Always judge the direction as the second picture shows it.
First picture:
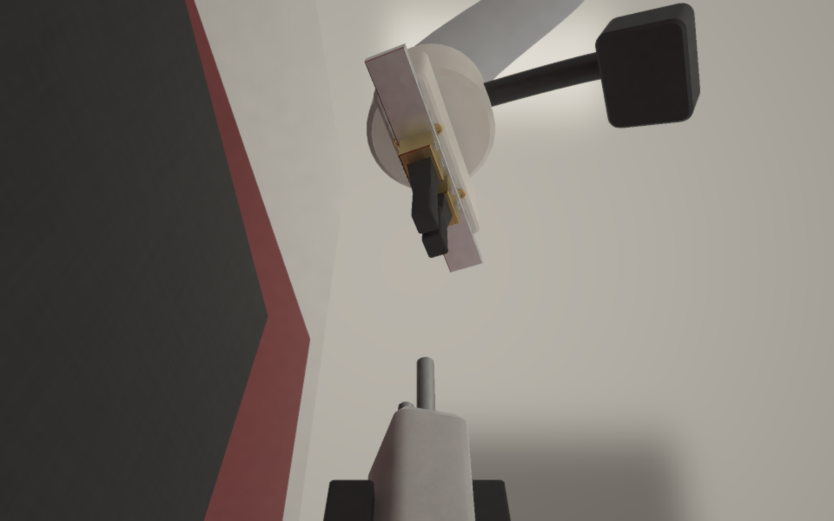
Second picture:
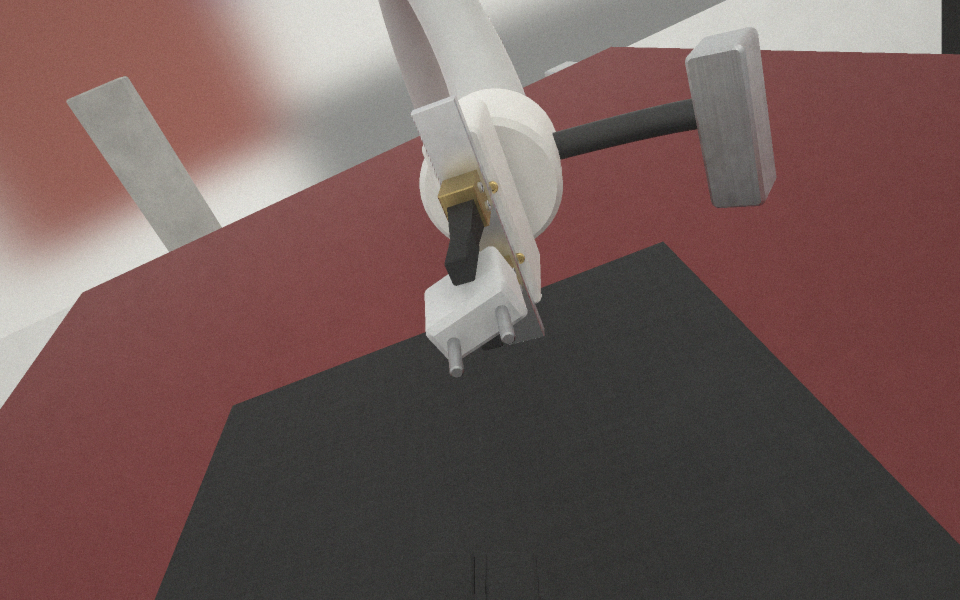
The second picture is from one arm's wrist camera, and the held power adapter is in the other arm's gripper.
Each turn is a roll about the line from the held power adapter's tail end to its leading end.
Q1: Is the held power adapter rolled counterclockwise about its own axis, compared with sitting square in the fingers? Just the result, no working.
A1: Yes
